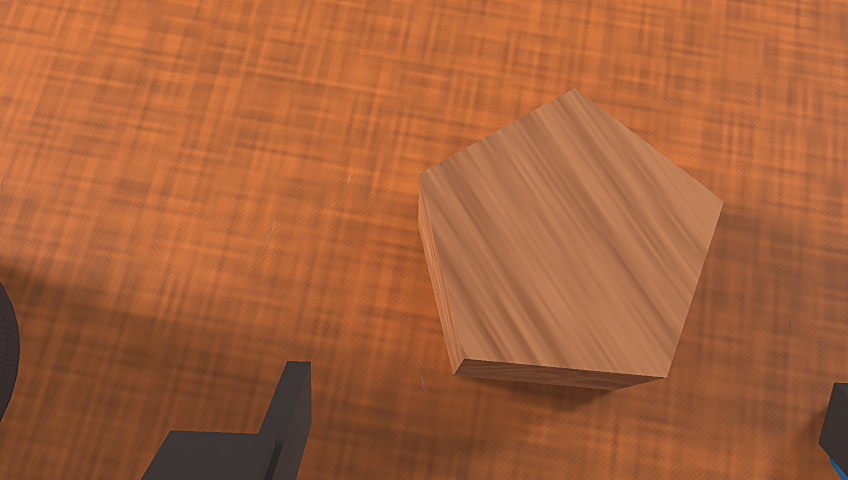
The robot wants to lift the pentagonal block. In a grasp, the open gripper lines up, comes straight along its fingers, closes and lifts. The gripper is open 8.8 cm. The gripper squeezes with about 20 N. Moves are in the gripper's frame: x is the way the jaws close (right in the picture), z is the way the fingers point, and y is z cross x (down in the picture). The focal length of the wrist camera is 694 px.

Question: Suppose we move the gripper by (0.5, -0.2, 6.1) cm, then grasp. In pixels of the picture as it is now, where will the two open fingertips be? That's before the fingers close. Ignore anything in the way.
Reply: (369, 258) and (715, 272)

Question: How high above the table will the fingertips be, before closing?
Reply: 3.4 cm

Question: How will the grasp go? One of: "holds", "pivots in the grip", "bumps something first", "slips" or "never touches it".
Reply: holds
